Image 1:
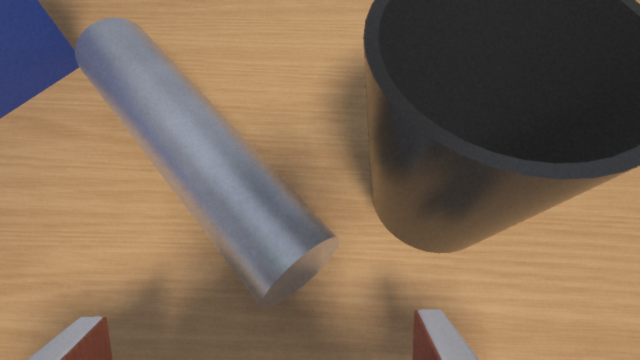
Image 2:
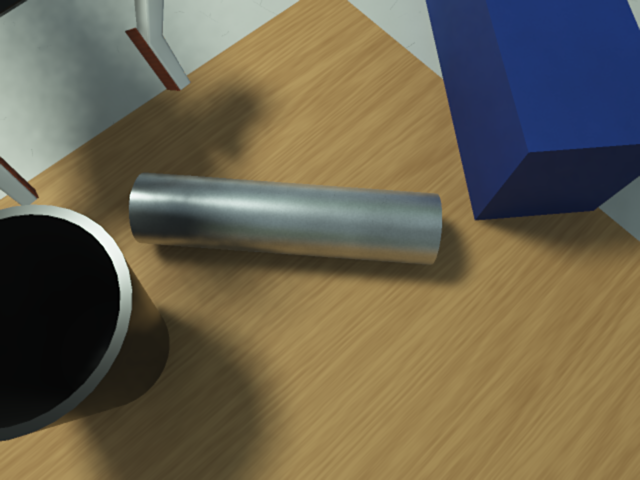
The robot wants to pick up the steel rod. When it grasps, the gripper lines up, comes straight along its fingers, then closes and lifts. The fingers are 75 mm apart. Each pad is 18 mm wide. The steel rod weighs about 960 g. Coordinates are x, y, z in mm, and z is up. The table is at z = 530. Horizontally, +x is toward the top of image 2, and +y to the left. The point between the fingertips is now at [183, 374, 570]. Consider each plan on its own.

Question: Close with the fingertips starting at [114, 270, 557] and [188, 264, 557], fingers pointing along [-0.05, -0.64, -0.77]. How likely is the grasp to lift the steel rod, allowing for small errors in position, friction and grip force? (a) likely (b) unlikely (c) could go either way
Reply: c

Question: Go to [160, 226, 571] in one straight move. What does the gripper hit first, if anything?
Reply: The block
